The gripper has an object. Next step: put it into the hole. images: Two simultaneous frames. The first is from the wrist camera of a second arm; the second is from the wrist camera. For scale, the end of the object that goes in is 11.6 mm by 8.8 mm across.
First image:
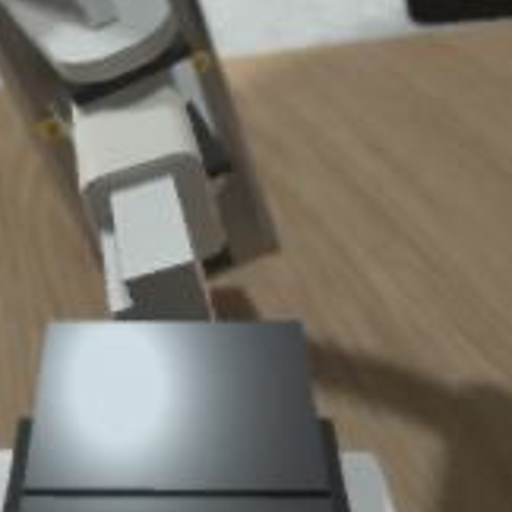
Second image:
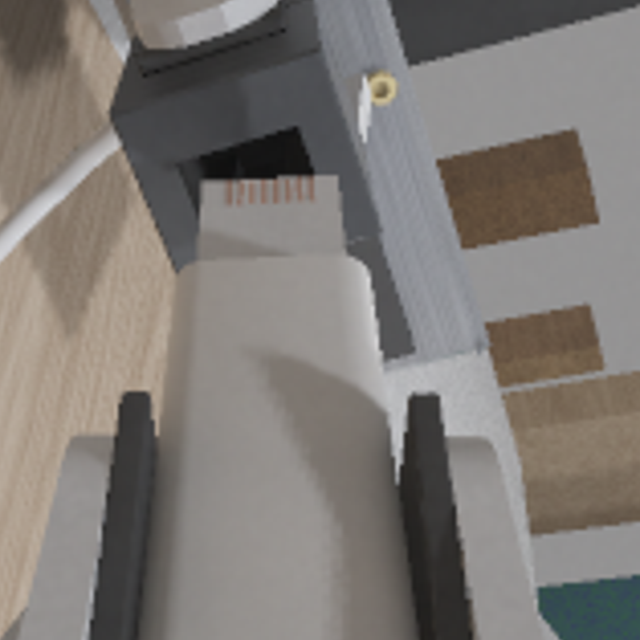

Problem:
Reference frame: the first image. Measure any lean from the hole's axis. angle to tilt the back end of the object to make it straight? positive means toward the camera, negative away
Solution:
+3°
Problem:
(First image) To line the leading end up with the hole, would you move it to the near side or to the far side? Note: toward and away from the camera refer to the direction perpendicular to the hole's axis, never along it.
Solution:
Far side
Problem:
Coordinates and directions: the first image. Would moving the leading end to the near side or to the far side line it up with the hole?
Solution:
Far side
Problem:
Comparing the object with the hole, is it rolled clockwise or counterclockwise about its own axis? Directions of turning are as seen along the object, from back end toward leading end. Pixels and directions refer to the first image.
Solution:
Clockwise
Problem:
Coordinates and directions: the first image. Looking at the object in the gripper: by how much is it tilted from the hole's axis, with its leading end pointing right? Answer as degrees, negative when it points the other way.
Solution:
8
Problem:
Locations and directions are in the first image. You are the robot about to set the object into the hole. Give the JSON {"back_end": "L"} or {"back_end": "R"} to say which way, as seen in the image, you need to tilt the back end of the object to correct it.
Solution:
{"back_end": "R"}
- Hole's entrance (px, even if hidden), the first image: (174, 400)
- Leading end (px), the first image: (175, 316)
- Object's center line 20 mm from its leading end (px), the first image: (150, 196)
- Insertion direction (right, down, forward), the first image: [-0.03, 0.66, -0.75]
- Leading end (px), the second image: (271, 208)
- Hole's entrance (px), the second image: (248, 176)
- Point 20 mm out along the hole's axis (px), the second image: (246, 285)
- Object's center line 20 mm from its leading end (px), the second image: (275, 366)
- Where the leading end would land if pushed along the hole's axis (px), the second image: (271, 168)
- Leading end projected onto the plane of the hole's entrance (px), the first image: (175, 383)
